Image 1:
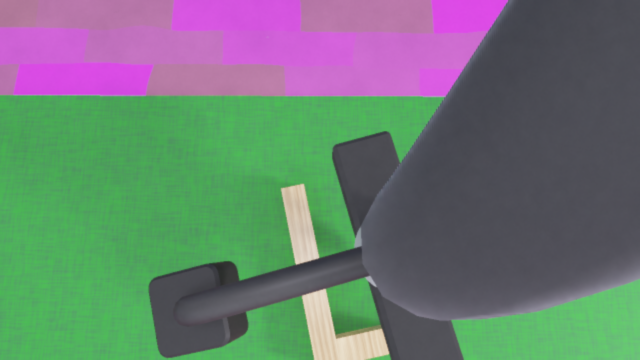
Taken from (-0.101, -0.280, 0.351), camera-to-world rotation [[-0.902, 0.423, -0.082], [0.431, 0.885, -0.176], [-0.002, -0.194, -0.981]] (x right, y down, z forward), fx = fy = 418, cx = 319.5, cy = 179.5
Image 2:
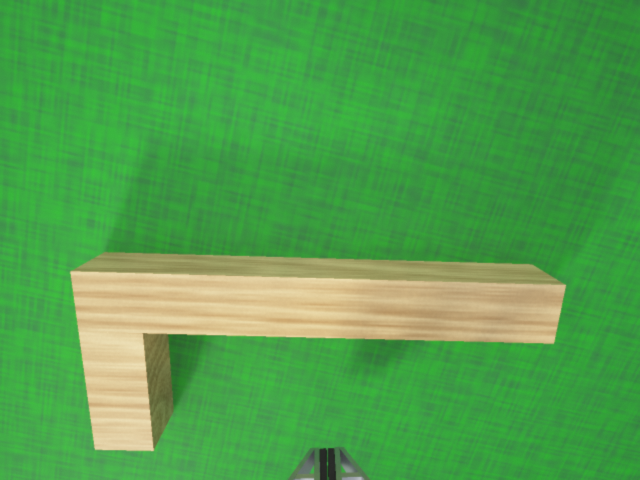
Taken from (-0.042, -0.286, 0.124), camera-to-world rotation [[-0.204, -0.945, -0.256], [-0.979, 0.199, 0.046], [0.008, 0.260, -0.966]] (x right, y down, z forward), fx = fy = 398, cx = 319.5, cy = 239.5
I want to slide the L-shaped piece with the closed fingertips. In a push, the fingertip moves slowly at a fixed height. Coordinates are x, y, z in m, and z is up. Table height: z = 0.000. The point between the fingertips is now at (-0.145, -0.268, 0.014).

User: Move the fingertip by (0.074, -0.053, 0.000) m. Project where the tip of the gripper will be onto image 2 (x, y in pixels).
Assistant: (459, 211)

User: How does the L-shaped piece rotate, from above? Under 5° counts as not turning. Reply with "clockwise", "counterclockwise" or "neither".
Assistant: counterclockwise
